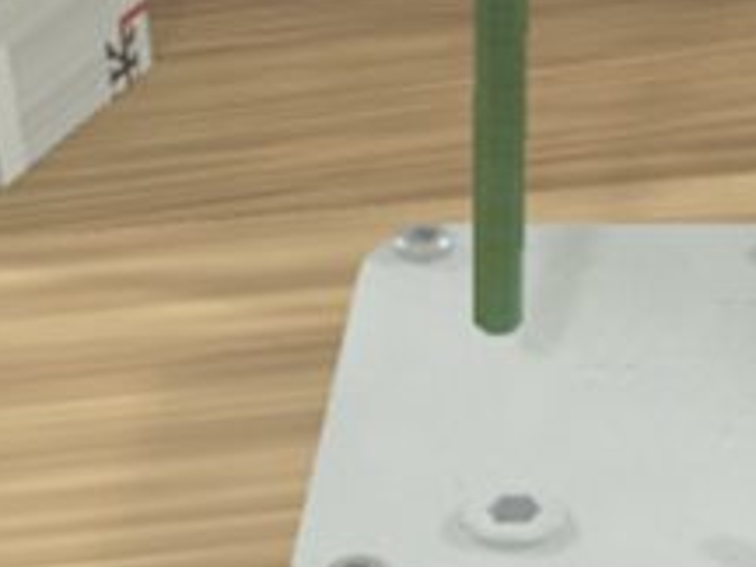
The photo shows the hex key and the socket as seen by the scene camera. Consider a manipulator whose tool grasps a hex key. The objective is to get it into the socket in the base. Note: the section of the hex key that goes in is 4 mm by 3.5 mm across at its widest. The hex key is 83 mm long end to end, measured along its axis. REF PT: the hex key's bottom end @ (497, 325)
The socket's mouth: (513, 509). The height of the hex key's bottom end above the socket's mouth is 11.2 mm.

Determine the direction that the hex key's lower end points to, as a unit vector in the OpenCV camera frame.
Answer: [-0.09, 0.83, 0.55]
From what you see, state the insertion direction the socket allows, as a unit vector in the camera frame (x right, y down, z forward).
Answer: [-0.03, 0.83, 0.56]
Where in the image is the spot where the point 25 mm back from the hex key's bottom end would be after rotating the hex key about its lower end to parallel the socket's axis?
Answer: (481, 36)
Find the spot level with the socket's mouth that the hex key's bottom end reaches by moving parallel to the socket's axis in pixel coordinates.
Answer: (504, 443)
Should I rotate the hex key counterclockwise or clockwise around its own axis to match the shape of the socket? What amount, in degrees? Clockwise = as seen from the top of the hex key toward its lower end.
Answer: Hard to tell from this view: probably between 26.0° clockwise and 4.0° counterclockwise. A closer look or another angle would help.
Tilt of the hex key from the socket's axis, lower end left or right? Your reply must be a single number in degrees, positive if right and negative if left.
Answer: -3.2
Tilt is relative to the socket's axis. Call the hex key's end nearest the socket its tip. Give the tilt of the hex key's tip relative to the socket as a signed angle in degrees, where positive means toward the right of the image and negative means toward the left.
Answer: -3.2°
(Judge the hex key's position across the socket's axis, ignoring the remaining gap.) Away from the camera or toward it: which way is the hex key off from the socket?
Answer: away
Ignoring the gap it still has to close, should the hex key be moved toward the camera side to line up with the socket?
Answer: Yes
